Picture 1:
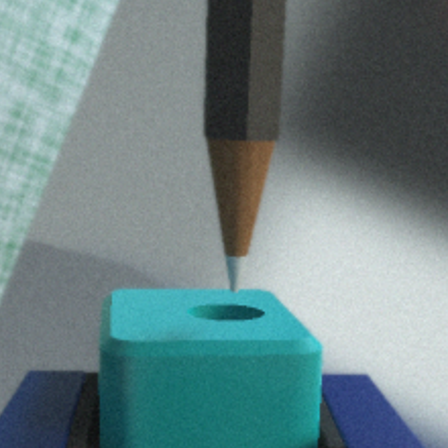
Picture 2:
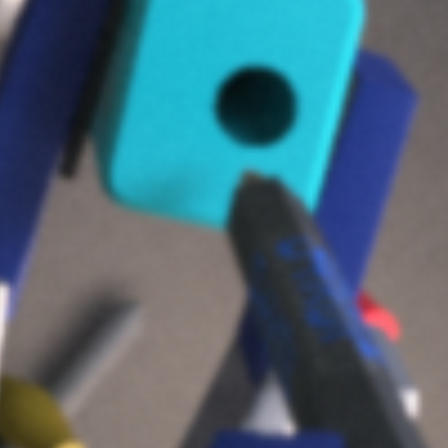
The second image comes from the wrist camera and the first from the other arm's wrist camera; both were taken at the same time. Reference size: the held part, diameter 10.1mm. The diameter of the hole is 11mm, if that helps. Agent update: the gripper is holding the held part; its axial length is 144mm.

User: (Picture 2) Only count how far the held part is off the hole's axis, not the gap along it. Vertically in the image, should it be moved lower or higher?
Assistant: Higher
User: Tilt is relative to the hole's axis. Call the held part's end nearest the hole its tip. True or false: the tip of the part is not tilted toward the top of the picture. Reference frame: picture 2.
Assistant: False
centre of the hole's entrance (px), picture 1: (225, 312)
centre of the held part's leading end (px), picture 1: (234, 291)
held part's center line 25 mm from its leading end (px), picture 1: (242, 90)
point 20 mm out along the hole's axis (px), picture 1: (229, 167)
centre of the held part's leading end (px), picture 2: (246, 170)
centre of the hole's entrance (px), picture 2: (256, 106)
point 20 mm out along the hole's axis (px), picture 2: (277, 137)
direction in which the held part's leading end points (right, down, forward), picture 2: [-0.28, -0.38, 0.88]
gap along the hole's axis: 4.5 mm
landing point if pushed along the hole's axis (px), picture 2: (242, 163)
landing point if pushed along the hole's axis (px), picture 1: (233, 324)
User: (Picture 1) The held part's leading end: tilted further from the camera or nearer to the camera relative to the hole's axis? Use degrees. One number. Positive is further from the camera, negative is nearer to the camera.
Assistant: +3
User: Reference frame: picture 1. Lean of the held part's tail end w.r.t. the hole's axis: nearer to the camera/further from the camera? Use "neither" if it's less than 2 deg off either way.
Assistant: nearer
